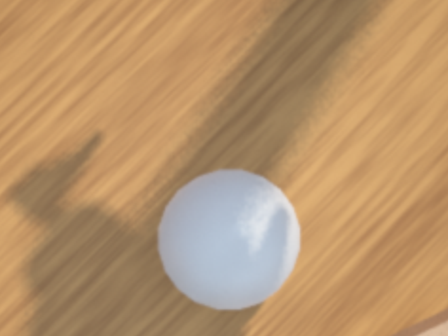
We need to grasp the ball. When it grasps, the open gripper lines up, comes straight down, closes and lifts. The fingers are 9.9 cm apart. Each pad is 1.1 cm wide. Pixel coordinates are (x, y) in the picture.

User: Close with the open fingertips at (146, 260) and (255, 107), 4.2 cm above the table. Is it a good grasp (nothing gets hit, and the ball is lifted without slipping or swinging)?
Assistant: No.
